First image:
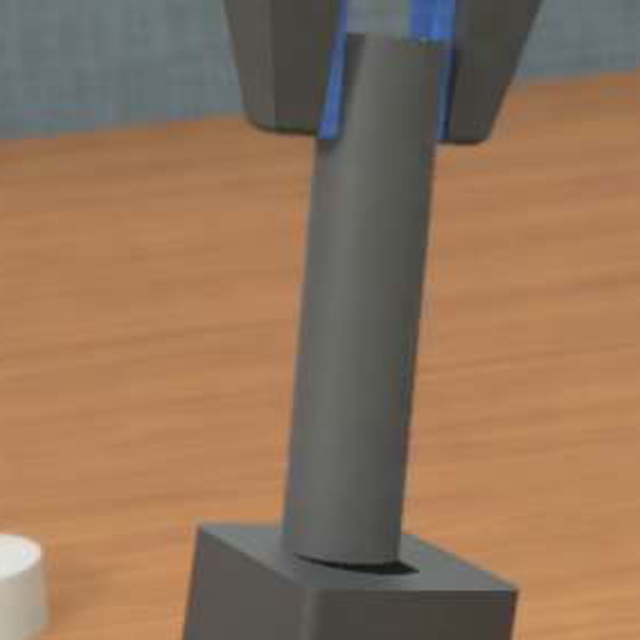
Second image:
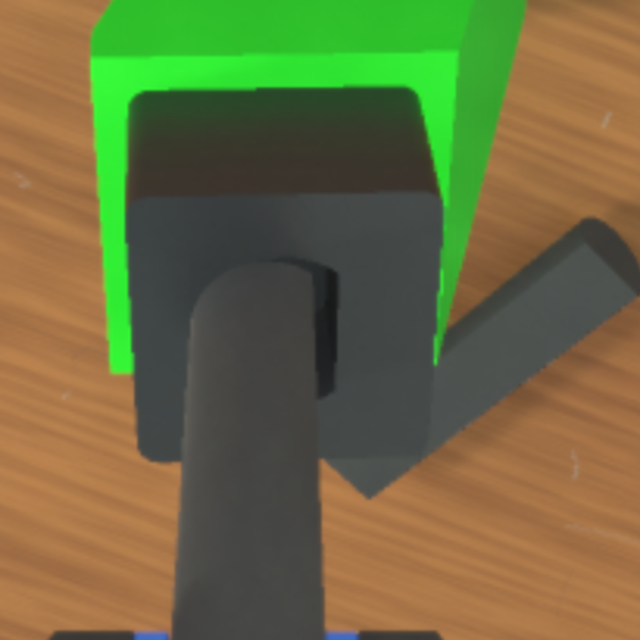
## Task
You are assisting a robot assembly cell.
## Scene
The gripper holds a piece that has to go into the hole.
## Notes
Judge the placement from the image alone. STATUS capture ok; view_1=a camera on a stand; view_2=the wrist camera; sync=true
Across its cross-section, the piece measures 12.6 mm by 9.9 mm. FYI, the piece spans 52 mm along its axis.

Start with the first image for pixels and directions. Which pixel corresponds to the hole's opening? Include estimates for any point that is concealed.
(356, 556)

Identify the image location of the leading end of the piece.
(341, 549)

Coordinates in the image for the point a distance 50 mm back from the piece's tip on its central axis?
(385, 56)

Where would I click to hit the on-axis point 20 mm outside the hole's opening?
(384, 363)

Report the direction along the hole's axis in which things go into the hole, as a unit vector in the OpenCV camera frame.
[-0.14, 0.98, 0.13]

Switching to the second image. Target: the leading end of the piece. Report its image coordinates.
(267, 331)

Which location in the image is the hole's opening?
(284, 334)

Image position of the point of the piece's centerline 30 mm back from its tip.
(267, 547)

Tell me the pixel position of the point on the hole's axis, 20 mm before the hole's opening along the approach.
(297, 479)

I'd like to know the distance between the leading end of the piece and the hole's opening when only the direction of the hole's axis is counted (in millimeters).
0.5 mm

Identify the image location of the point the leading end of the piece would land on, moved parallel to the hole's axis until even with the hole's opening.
(267, 328)

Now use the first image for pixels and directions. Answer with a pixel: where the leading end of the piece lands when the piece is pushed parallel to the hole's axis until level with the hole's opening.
(341, 554)

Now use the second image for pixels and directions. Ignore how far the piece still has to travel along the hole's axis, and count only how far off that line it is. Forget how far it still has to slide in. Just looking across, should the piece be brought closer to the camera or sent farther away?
farther away

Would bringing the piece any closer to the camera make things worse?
Yes

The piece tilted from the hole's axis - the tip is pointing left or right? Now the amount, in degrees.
right, 2°

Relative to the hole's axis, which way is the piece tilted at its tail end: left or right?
left

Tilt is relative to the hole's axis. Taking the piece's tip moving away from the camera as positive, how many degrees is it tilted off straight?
3°

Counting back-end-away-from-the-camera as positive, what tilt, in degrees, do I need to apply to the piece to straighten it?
3 degrees

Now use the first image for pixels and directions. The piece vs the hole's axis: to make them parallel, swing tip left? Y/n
yes

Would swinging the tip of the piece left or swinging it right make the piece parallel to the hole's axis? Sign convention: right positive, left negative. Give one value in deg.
-3
